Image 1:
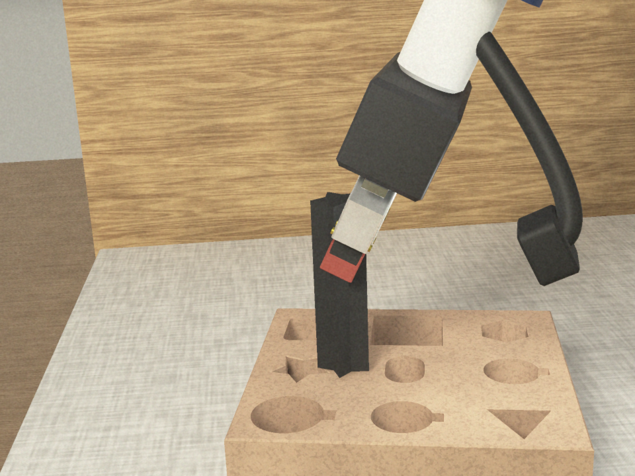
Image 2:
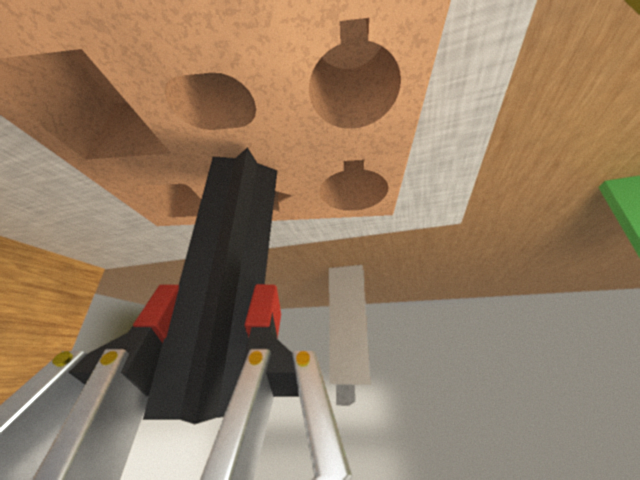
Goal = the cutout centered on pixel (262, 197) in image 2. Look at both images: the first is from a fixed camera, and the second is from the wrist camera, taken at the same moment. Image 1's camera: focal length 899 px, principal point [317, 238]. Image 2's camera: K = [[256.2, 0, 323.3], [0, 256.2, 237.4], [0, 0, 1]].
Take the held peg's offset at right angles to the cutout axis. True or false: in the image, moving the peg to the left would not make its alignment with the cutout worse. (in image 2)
False
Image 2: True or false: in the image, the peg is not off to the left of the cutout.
False
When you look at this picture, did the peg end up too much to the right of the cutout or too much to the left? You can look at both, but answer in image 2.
left
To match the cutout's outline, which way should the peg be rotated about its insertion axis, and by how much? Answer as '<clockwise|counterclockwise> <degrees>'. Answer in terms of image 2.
counterclockwise 6
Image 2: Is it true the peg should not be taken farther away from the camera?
No
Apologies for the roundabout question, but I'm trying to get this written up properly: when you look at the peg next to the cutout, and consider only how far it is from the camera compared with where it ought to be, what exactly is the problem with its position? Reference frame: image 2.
It's too close to the camera
